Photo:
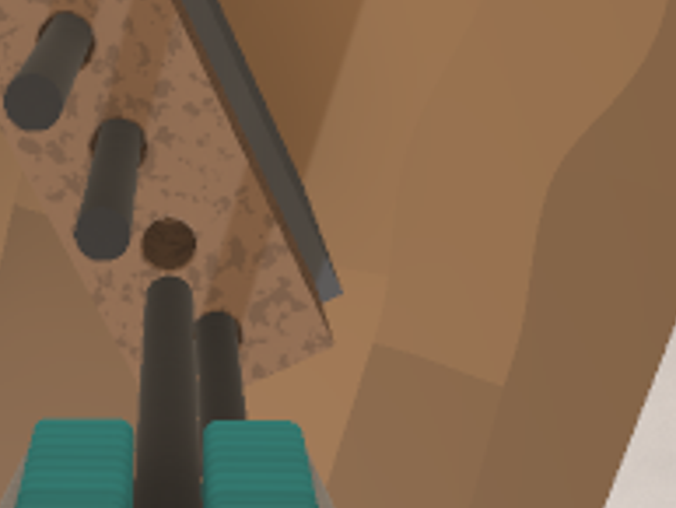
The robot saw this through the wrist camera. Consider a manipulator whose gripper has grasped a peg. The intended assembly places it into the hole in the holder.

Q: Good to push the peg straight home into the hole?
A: Yes. It's lined up and straight, so guide it straight in.
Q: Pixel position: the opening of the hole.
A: (168, 244)
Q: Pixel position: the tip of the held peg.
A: (169, 298)
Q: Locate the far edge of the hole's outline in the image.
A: (168, 270)
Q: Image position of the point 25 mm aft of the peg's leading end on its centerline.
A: (168, 365)
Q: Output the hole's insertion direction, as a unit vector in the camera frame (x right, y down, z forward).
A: [-0.05, -0.35, 0.93]
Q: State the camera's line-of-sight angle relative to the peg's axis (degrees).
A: 18.8
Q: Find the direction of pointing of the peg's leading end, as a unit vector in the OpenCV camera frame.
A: [-0.05, -0.35, 0.93]
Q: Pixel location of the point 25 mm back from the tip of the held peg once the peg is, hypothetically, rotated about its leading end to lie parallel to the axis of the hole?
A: (168, 365)
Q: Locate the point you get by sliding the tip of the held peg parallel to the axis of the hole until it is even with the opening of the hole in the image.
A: (170, 244)
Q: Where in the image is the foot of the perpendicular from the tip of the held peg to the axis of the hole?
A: (168, 298)
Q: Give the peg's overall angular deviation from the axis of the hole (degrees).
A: 0.1
